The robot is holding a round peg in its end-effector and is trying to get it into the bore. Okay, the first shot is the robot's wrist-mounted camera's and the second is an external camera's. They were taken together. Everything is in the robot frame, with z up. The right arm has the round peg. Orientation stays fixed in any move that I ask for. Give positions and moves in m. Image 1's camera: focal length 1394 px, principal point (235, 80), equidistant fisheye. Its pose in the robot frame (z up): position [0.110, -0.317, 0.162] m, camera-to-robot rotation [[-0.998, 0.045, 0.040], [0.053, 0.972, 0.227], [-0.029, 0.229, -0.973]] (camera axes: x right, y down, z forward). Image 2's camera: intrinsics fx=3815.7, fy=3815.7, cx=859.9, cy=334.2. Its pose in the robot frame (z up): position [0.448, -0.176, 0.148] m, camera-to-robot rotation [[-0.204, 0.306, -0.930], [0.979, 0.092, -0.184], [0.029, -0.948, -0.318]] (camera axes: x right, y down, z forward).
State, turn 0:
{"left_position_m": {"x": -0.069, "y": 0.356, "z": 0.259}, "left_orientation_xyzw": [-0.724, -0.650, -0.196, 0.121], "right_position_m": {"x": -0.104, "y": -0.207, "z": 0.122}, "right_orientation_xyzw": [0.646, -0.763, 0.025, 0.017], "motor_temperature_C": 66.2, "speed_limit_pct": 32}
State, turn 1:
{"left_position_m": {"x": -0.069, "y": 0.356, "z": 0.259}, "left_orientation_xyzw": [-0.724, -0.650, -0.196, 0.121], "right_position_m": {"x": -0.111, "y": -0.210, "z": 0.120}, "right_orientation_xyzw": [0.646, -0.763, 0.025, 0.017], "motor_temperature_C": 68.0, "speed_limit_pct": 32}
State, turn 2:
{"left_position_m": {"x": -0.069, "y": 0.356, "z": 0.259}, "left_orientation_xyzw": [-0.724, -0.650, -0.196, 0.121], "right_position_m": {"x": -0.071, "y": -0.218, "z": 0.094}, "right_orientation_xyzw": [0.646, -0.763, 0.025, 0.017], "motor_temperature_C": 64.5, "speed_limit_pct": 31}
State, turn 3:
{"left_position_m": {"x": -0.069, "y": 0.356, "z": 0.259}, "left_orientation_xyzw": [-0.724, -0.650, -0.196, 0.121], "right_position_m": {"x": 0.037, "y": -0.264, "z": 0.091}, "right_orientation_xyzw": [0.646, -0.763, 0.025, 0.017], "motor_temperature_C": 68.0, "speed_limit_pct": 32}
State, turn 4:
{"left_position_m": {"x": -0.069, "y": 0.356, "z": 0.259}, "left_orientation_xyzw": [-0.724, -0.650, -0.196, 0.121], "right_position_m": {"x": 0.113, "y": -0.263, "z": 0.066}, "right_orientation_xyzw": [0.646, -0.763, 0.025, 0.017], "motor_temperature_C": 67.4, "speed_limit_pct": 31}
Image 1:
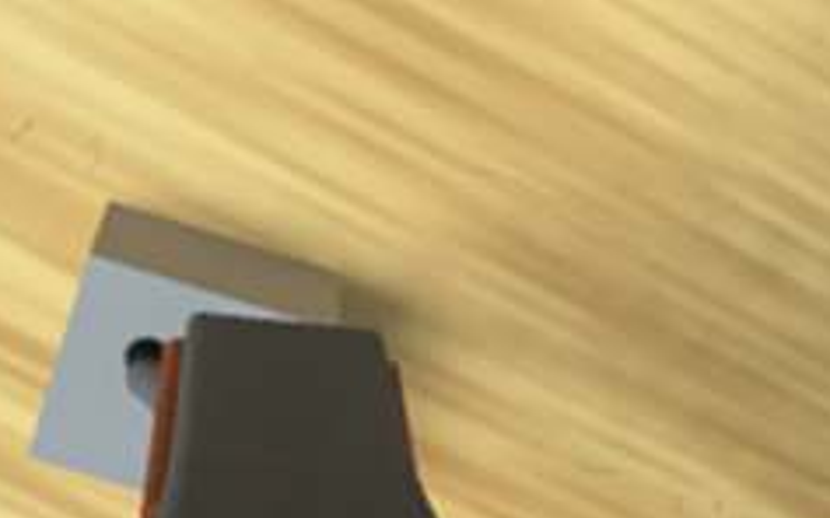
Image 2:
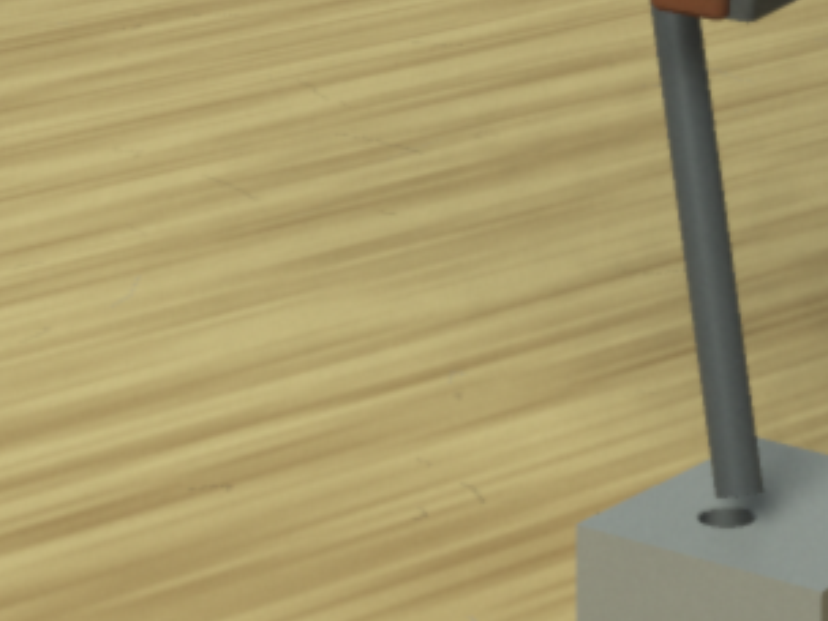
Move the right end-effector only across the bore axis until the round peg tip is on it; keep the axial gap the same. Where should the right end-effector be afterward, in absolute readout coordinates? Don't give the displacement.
{"x": 0.113, "y": -0.264, "z": 0.066}
